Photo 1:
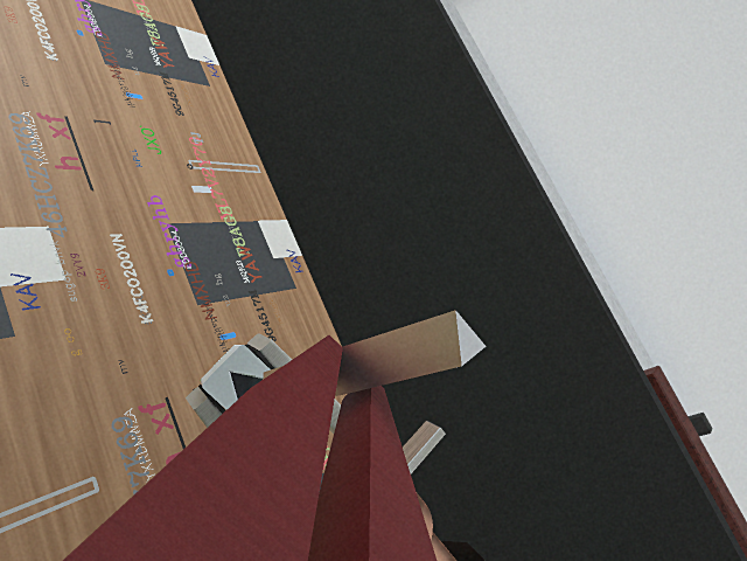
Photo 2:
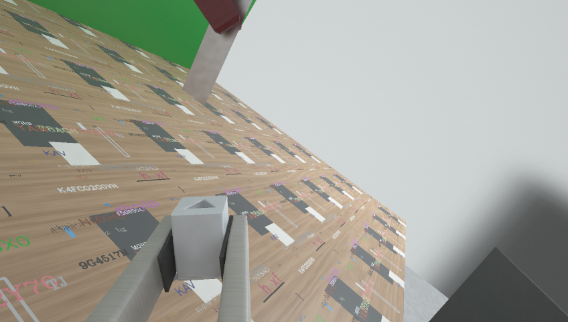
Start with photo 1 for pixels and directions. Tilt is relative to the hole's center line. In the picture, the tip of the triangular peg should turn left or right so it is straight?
right
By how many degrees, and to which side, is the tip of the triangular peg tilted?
27.7° to the left
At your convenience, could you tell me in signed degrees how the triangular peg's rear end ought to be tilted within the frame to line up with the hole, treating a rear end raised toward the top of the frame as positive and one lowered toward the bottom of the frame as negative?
-12.9°
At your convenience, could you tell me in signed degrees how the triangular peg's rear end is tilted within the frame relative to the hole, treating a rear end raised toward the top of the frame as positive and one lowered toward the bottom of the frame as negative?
+12.9°
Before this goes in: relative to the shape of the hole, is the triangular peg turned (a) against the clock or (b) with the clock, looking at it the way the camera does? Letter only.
b
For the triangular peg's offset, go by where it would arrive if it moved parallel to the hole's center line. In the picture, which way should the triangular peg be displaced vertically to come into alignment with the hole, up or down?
Down
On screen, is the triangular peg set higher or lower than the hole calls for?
higher
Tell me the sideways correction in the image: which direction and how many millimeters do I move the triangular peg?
Left, 3 mm
